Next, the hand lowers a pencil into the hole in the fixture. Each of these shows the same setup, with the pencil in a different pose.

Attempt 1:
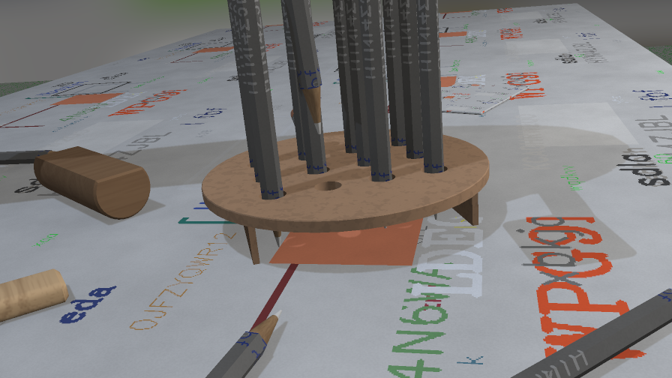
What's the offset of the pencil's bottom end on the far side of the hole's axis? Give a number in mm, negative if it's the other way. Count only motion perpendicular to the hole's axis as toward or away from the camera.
1.6

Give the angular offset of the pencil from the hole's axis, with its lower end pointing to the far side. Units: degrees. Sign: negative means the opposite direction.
-0.4
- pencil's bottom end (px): (319, 134)
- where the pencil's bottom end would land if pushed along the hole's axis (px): (324, 185)
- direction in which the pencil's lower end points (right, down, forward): [0.16, 0.93, 0.32]

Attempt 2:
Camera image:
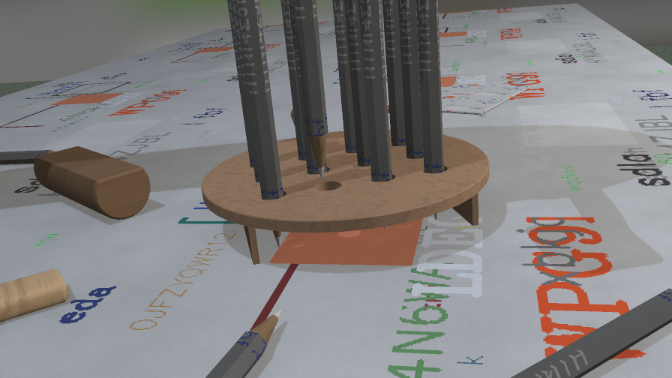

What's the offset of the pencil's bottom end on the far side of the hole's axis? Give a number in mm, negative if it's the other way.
5.0

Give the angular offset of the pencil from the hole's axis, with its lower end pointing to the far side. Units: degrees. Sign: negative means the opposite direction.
2.2
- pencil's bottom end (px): (321, 177)
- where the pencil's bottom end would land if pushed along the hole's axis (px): (322, 183)
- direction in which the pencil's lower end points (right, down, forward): [0.08, 0.93, 0.37]

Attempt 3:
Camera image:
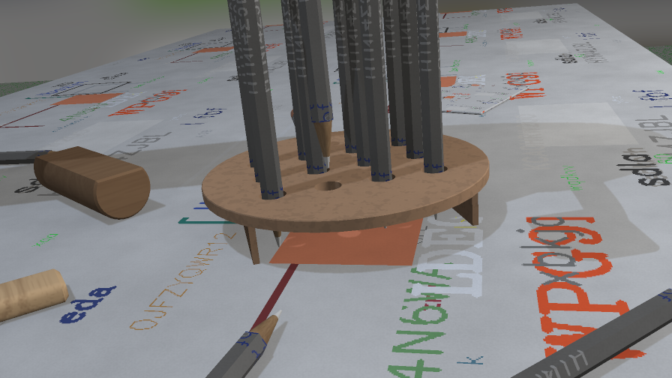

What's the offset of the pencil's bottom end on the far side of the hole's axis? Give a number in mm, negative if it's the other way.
-1.7

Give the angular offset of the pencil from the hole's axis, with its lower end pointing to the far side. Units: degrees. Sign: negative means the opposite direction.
-5.8
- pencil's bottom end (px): (327, 168)
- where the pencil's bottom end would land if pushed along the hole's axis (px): (329, 187)
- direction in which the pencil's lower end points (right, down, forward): [0.11, 0.97, 0.23]

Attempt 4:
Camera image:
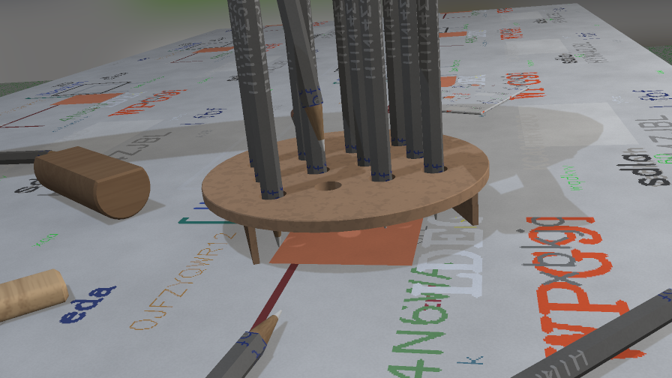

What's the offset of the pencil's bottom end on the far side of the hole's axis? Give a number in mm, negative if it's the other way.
7.4

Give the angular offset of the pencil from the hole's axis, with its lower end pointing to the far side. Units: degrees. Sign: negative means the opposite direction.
-8.0
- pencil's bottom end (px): (323, 151)
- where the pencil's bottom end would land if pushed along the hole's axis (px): (326, 181)
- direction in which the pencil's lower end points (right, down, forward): [0.23, 0.95, 0.20]

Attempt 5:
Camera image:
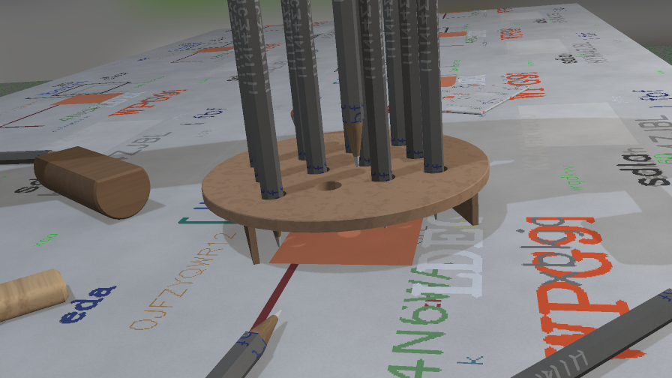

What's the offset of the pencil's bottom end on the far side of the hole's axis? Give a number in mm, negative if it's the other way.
-0.7

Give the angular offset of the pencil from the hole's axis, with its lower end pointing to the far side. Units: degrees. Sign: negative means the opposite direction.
0.0
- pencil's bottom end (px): (357, 167)
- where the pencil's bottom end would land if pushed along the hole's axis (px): (358, 183)
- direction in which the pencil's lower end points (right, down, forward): [0.09, 0.94, 0.33]

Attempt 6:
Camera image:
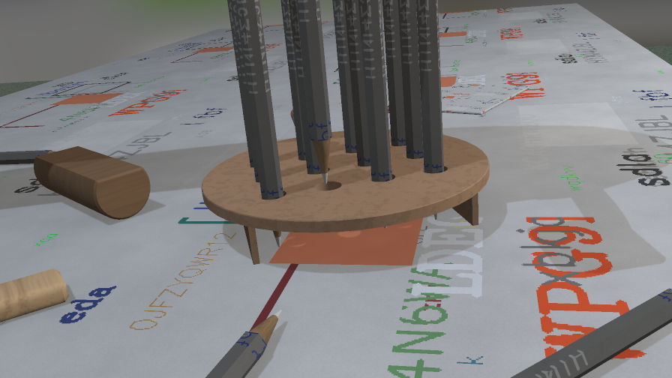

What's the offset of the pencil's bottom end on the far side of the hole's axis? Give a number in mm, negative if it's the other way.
0.1

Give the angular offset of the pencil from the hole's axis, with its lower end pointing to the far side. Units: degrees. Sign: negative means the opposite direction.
0.0
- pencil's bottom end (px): (325, 183)
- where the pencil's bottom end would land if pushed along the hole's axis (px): (325, 186)
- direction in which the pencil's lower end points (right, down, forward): [0.09, 0.94, 0.33]
